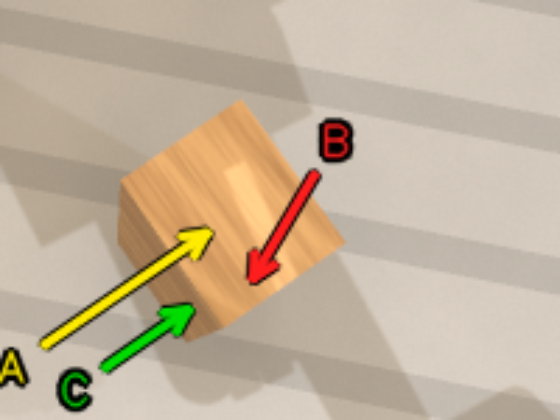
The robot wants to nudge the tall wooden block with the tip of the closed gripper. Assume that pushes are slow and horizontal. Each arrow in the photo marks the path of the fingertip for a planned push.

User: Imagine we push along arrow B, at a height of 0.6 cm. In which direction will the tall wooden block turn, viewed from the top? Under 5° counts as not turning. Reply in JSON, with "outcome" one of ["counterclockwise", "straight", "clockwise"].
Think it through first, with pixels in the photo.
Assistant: The push goes from [314, 174] to [253, 278].
In the photo, it goes mostly down.
The center of mass is at [209, 242]. Projected to the push's height, it's at [195, 260].
The push's line passes right of the center of mass.
Pushing down, right of the center of mass, turns it clockwise.
Answer: {"outcome": "clockwise"}
